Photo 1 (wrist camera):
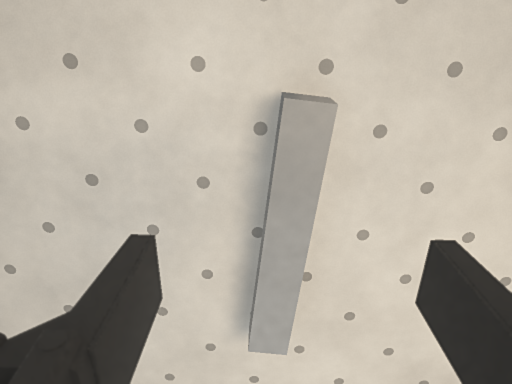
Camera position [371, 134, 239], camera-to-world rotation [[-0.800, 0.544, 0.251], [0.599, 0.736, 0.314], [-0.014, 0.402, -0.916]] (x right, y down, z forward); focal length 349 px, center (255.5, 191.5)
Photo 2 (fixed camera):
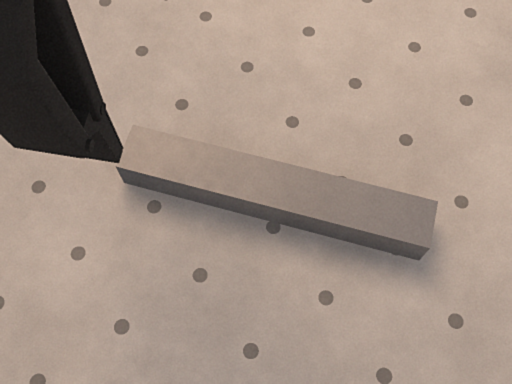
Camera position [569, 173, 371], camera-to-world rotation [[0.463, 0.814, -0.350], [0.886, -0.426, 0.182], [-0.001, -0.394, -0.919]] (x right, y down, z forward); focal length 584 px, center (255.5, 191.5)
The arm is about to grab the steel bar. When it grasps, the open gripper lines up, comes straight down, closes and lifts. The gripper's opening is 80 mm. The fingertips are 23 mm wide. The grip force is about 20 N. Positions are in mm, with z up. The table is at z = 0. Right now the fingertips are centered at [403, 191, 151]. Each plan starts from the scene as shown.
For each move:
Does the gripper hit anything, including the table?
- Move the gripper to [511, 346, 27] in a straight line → No
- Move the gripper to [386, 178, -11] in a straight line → Yes
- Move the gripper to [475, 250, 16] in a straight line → Yes
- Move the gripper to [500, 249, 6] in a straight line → Yes
